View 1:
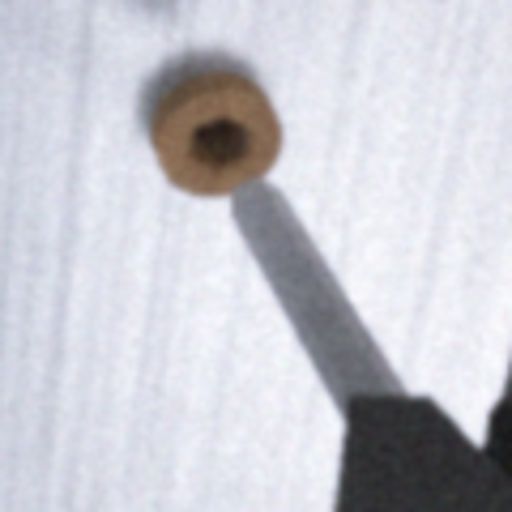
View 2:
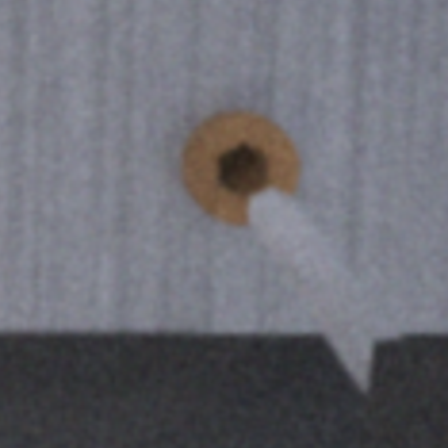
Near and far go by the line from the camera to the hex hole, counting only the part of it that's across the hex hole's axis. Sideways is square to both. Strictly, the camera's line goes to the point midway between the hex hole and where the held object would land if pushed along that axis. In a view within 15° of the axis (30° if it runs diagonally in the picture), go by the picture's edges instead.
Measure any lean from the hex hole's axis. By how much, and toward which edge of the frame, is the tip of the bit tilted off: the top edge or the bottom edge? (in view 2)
8° toward the top edge

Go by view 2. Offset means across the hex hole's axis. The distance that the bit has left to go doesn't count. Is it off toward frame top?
No

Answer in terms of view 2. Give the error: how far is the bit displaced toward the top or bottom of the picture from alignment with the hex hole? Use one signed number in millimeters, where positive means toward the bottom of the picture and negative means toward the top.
+1.2 mm

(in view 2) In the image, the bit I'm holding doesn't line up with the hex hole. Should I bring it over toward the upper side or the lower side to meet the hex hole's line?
upper
